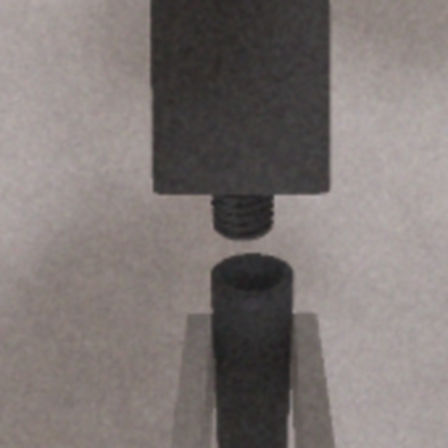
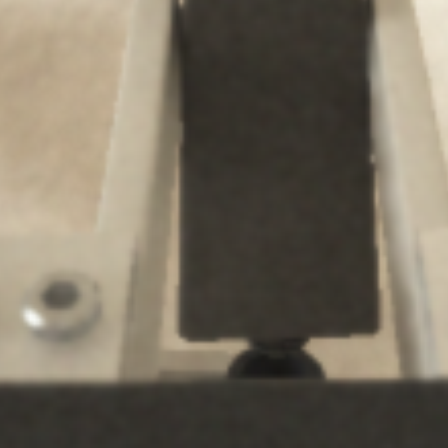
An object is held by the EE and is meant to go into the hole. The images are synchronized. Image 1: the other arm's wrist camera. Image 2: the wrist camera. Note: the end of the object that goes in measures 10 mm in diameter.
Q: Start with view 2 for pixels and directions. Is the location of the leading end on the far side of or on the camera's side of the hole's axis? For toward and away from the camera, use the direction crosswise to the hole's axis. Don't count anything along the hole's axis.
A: far side

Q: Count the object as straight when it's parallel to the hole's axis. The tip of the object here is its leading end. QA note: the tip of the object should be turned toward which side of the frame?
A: Left

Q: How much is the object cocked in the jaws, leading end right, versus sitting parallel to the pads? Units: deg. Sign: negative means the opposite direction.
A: 0
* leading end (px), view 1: (243, 225)
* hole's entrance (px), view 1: (252, 274)
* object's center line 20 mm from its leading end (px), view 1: (241, 105)
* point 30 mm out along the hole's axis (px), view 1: (251, 95)
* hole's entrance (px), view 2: (276, 382)
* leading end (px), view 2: (277, 328)
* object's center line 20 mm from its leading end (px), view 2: (275, 220)
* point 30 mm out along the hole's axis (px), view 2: (287, 223)
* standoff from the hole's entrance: 9 mm
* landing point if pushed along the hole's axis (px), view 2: (274, 373)
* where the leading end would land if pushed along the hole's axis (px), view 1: (243, 275)

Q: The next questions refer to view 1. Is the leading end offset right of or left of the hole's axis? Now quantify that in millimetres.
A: 1 mm left
